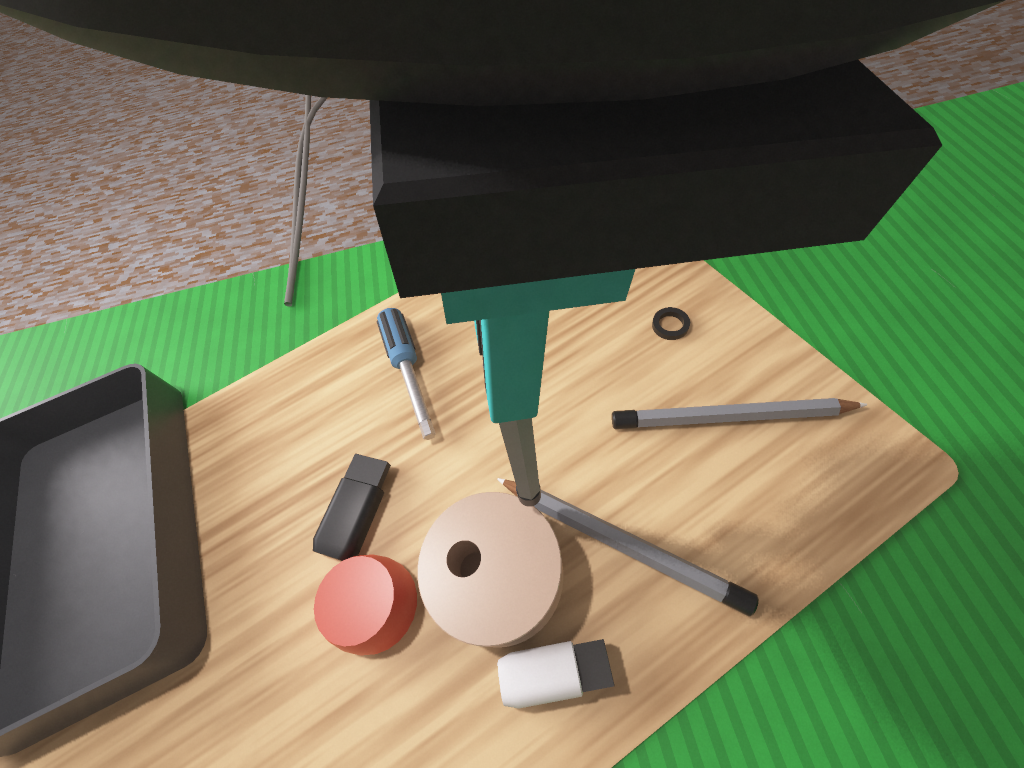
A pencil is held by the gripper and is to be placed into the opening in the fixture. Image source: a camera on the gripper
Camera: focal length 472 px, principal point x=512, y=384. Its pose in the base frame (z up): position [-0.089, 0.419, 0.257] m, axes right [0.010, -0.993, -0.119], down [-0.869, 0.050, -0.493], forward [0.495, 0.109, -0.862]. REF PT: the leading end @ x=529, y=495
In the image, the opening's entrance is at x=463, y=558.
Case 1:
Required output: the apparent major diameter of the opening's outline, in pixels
38 px

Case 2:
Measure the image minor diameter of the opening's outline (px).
34 px

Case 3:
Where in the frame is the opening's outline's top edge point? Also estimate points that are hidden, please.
x=464, y=540

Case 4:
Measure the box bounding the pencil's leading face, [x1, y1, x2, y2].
[520, 486, 538, 504]

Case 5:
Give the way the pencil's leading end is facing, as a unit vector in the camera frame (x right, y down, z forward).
[0.08, 0.45, 0.89]

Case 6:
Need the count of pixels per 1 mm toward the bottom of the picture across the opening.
2.3

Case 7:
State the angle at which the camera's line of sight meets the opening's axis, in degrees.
16°

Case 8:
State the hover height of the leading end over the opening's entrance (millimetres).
11 mm

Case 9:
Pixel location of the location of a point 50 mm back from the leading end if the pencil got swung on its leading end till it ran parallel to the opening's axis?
x=517, y=456

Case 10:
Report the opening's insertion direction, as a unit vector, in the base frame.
[0.00, 0.00, -1.00]

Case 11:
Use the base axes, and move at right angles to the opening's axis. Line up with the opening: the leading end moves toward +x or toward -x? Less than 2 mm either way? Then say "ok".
-x

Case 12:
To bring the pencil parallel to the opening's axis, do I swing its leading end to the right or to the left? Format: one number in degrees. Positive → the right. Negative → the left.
+2

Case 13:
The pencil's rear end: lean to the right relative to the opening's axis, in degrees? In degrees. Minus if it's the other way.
+2

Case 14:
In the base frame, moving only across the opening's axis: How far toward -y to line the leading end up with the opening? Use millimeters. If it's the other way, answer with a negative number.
-32

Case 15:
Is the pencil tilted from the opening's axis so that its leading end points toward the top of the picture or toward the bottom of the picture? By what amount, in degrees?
up, 3°

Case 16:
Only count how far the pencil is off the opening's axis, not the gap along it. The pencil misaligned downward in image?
No

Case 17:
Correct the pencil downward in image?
Yes

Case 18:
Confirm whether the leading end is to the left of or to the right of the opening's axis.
right

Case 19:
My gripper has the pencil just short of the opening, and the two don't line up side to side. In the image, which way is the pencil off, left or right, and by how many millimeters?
Right, 32 mm

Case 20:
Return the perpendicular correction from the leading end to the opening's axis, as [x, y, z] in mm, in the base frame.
[-25.3, 31.6, 0.0]

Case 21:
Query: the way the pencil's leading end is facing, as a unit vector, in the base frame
[0.05, 0.04, -1.00]
